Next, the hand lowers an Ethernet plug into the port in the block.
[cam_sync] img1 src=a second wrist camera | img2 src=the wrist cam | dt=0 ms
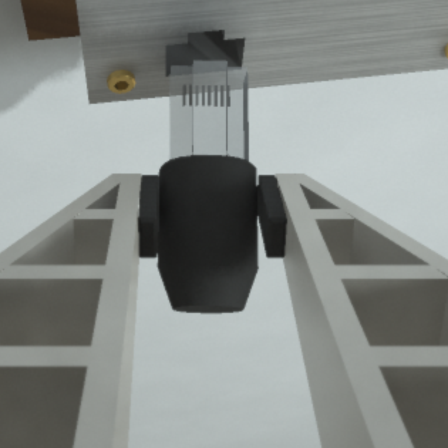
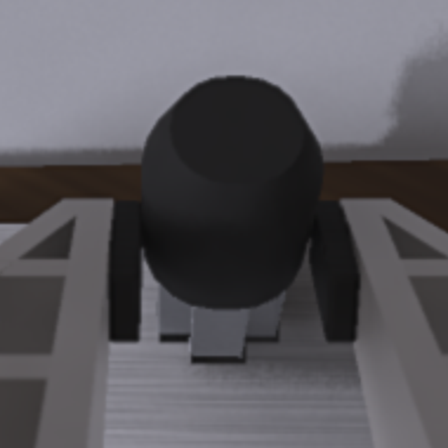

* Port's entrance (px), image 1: (204, 57)
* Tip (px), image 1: (207, 74)
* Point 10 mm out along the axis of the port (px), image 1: (214, 107)
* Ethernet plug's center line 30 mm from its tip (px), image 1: (207, 266)
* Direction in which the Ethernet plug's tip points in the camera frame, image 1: [0.01, -0.96, 0.27]
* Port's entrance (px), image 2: (218, 306)
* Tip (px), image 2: (216, 304)
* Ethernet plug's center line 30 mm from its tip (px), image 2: (232, 166)
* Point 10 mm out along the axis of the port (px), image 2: (208, 299)
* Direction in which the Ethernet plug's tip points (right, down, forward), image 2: [-0.01, 0.43, 0.90]
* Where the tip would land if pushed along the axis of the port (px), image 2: (219, 306)
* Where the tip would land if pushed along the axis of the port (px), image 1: (204, 57)

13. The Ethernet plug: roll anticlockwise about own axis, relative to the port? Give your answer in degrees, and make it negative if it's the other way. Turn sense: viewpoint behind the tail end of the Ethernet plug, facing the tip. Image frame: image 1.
0

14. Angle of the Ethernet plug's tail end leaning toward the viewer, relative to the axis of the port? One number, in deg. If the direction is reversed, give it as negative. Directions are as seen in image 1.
-16

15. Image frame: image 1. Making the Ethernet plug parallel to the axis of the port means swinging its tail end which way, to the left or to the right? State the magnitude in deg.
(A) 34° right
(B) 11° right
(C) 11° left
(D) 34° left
B

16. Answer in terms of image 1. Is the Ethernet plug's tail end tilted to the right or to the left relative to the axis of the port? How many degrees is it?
Left, 11°

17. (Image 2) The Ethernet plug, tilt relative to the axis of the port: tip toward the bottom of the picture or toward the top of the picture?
Down

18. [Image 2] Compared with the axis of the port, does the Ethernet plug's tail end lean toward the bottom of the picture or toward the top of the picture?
Up
